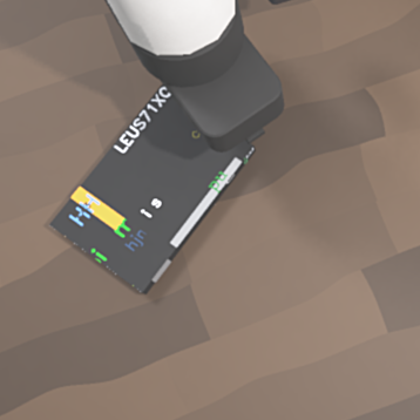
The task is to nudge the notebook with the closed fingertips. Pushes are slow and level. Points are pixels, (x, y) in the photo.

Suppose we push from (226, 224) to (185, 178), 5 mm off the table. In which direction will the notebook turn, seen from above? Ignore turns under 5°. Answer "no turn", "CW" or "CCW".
CCW
